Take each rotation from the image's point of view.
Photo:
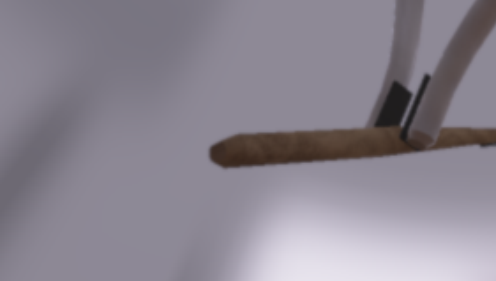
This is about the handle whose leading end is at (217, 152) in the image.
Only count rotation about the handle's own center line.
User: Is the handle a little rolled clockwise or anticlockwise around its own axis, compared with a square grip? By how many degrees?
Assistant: 7° anticlockwise
